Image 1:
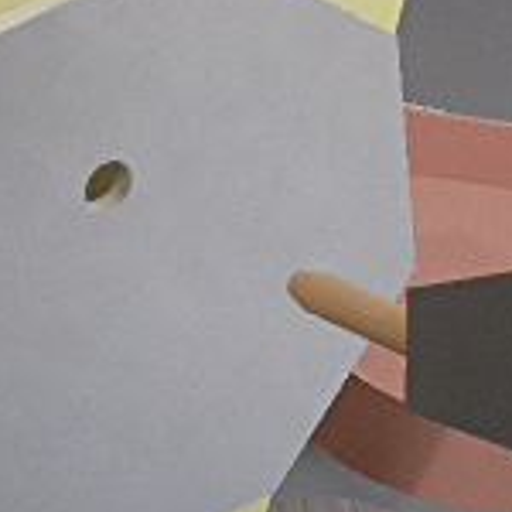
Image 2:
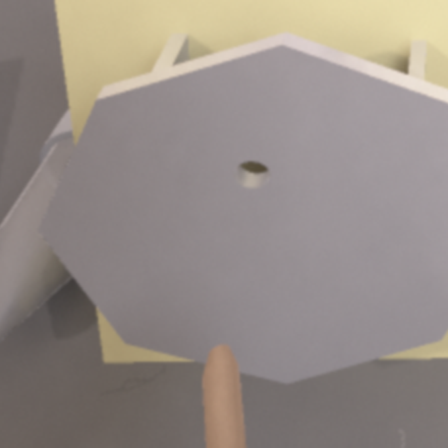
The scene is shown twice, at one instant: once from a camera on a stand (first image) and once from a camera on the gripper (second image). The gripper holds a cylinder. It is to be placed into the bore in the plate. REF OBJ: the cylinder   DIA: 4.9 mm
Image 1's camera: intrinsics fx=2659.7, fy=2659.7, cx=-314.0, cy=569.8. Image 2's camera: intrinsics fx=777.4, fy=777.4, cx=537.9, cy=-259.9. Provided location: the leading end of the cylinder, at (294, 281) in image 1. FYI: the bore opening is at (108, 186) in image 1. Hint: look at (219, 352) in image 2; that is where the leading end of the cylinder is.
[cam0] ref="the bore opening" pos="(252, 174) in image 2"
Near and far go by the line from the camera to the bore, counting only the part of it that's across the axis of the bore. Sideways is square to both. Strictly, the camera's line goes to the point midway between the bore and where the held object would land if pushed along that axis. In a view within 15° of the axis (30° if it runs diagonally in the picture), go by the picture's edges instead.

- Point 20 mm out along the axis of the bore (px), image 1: (200, 257)
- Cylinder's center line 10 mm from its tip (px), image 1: (370, 316)
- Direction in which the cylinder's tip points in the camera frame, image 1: [-0.70, -0.44, 0.56]
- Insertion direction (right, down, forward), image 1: [-0.41, -0.51, 0.76]
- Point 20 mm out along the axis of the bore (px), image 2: (219, 281)
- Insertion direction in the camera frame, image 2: [-0.07, -0.35, 0.93]
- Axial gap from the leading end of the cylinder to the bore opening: 32.3 mm
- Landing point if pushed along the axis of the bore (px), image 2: (272, 165)
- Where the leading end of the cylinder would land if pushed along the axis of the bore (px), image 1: (139, 165)
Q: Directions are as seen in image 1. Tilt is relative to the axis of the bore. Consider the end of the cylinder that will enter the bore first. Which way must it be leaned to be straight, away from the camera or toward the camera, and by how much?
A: Away from the camera, 18°
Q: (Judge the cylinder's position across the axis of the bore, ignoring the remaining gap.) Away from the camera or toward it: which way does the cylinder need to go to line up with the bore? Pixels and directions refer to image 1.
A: toward
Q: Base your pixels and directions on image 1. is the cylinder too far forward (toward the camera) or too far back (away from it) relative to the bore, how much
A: too far back, 1.9 mm
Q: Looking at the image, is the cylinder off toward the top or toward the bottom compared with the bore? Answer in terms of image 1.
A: It's off toward the top of the image.
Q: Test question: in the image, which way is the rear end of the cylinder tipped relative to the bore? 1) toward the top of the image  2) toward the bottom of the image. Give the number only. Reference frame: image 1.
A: 1
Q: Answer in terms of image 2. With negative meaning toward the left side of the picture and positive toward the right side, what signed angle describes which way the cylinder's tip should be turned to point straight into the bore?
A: +20°
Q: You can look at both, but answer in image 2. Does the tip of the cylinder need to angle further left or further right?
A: Further right
